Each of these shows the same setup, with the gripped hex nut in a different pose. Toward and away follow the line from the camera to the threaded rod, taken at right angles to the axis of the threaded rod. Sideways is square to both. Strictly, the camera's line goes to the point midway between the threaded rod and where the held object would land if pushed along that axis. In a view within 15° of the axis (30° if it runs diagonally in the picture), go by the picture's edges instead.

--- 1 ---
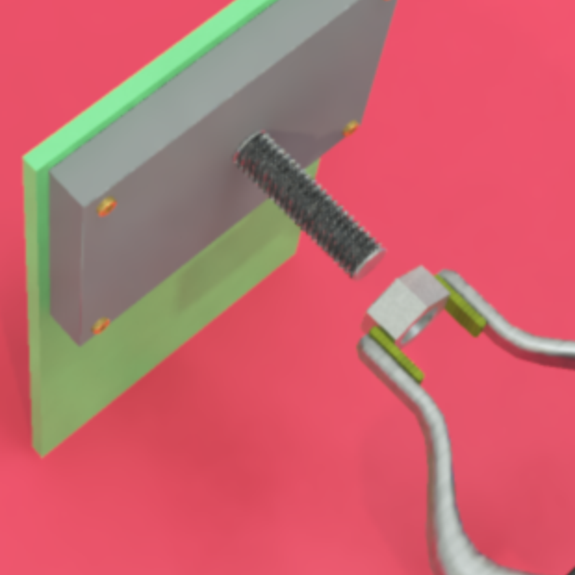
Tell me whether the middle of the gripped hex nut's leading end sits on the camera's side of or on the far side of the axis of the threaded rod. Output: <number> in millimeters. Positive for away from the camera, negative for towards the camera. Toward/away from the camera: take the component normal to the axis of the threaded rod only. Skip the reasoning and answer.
4

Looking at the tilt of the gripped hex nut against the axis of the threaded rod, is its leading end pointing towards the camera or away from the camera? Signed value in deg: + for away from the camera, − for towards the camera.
0.0
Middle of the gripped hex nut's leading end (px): (389,296)

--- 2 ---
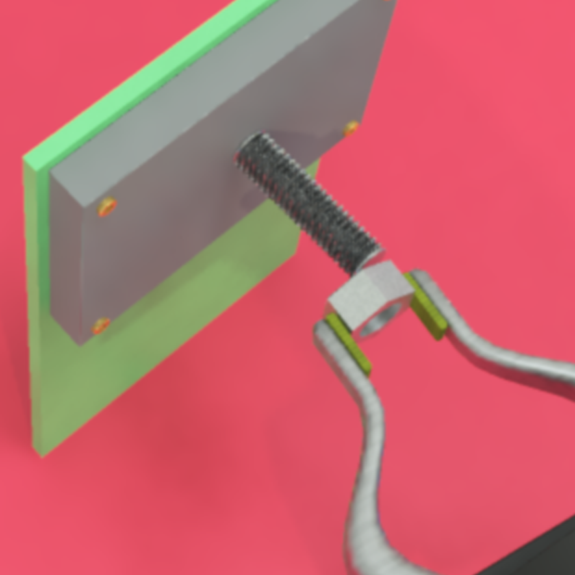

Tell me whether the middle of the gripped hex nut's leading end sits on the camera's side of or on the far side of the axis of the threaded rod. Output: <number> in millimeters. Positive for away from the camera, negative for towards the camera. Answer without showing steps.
-2

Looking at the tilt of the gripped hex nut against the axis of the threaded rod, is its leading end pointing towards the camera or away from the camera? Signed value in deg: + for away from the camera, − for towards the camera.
3.0
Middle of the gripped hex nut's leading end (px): (355,287)
